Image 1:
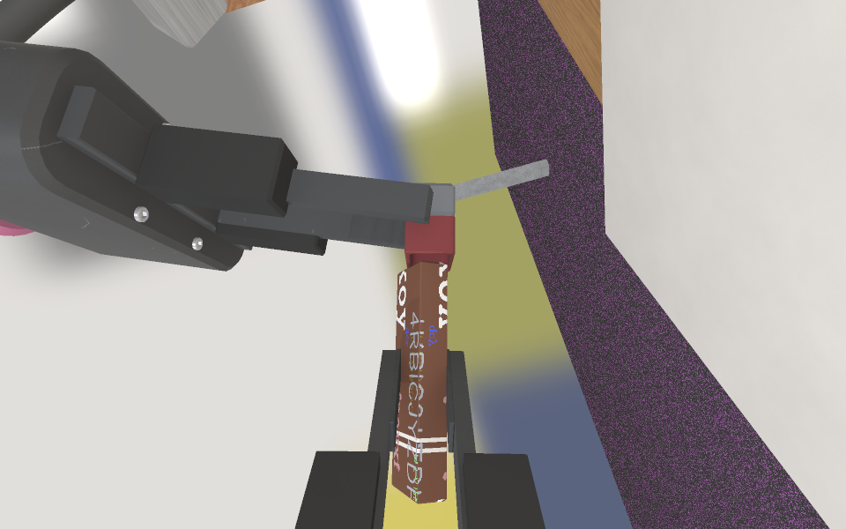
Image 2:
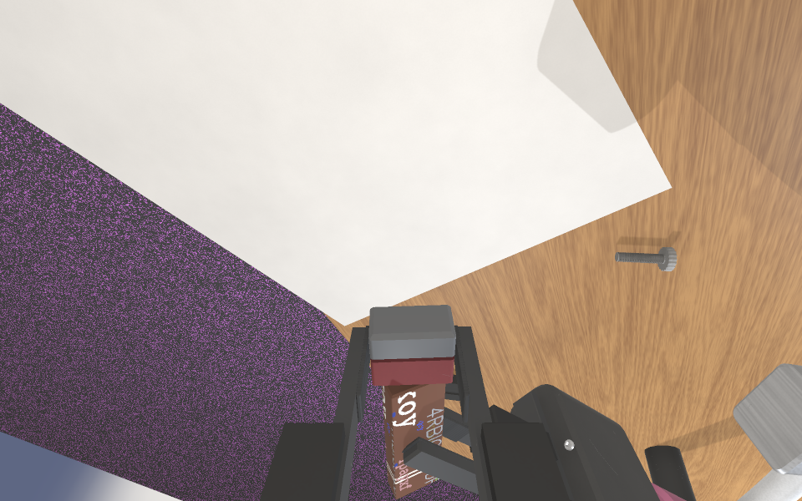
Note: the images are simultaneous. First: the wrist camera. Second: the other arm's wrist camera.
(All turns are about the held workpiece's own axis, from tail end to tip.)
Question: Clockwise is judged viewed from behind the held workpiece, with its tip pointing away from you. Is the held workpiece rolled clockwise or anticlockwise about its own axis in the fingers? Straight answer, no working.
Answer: clockwise
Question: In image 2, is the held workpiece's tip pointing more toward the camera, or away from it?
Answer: toward
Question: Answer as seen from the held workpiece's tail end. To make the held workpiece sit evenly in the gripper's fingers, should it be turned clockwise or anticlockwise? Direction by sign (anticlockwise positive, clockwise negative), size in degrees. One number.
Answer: 22.7
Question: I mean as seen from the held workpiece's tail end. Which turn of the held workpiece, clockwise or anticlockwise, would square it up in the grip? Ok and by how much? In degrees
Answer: 22.7 degrees anticlockwise
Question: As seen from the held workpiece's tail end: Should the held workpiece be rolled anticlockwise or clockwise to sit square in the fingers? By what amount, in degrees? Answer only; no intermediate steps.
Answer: 22.7 degrees anticlockwise
